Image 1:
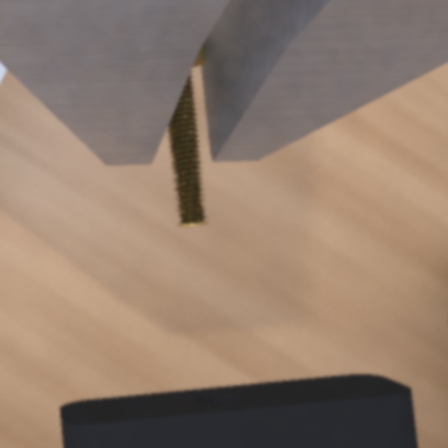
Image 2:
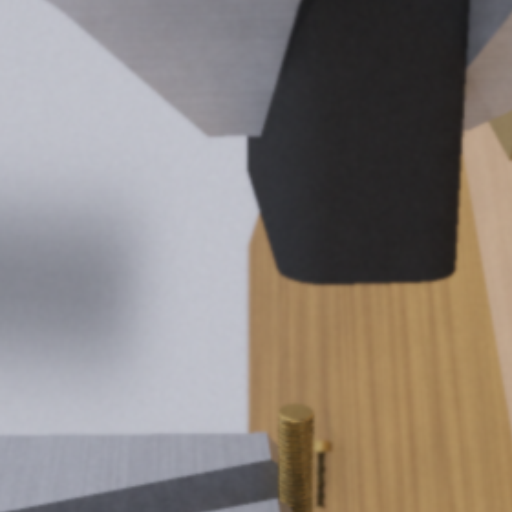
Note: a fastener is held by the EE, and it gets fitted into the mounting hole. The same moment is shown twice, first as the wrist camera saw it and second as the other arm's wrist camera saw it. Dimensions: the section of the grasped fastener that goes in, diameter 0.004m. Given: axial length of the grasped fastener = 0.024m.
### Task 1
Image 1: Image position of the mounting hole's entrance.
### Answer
(219, 398)
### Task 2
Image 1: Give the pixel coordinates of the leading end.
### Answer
(193, 225)
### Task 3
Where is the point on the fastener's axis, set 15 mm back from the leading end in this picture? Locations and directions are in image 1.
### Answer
(179, 104)
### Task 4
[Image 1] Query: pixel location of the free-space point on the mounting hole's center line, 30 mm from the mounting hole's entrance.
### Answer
(195, 160)
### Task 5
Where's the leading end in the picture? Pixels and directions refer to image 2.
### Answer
(296, 411)
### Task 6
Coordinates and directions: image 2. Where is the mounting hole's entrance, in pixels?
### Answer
(338, 214)
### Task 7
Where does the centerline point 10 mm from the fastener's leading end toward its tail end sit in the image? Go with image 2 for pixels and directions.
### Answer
(295, 492)
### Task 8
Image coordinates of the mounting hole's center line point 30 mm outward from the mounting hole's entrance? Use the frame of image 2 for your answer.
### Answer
(333, 468)
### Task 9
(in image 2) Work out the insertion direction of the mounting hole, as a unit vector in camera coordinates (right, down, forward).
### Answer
[-0.02, -0.96, -0.27]
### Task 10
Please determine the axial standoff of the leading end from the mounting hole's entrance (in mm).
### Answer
22 mm
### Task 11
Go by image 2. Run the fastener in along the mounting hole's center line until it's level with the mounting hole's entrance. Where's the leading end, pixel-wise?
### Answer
(297, 221)
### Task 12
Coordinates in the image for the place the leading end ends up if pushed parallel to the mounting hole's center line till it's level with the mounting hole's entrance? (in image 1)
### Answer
(211, 406)
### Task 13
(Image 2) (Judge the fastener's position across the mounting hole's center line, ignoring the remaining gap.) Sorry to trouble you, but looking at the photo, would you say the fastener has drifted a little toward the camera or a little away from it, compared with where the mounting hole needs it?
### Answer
toward
